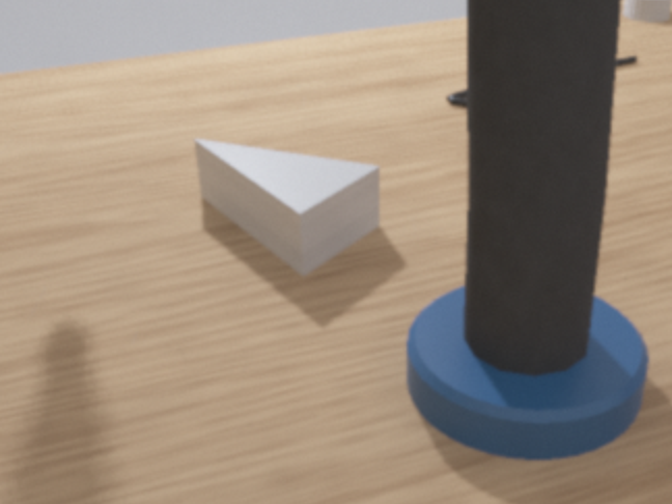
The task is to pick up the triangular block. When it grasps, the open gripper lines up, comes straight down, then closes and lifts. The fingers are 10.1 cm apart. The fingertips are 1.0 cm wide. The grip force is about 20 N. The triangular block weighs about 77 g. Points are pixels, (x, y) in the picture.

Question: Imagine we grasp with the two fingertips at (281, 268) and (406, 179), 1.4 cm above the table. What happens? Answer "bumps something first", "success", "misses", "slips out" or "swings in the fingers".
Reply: success
